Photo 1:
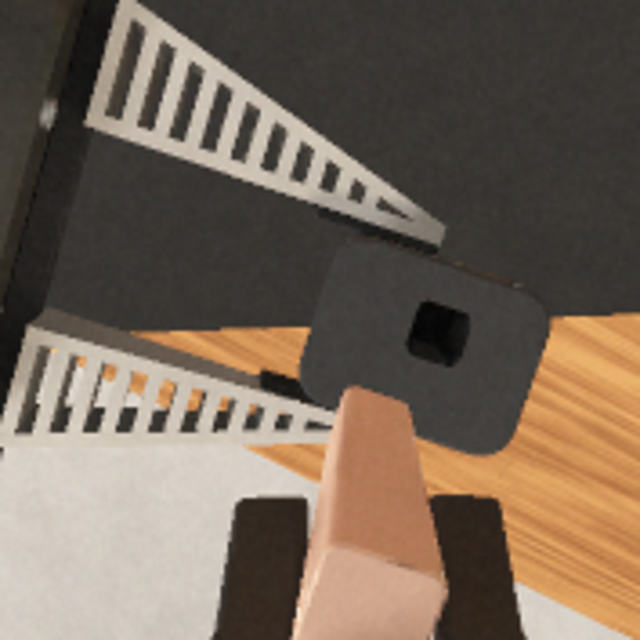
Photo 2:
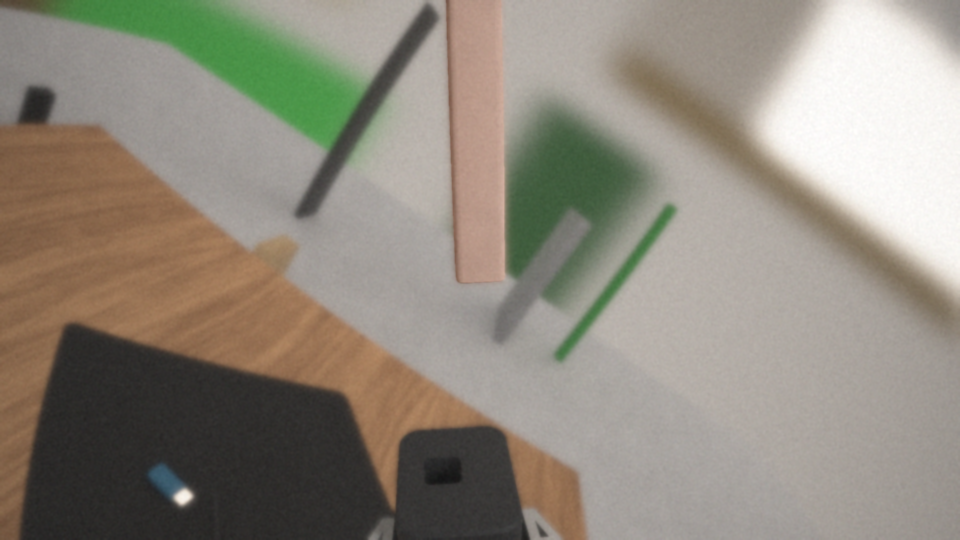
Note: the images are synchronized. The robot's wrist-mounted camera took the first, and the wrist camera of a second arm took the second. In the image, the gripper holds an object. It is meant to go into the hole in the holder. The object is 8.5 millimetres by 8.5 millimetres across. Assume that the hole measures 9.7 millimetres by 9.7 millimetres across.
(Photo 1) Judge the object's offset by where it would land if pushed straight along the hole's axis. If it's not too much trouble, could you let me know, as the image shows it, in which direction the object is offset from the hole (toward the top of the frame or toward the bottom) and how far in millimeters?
Toward the bottom of the frame, 6.1 mm
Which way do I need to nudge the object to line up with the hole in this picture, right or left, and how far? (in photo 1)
Right, 11.9 mm
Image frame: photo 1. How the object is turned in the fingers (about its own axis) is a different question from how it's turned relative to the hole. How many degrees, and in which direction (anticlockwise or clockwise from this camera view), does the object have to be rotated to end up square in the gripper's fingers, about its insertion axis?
19°, anticlockwise
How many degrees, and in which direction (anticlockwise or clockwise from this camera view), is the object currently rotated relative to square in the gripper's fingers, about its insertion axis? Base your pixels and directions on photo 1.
19°, clockwise
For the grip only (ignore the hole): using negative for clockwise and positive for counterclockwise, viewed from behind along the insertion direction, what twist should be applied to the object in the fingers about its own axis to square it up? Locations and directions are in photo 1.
19°
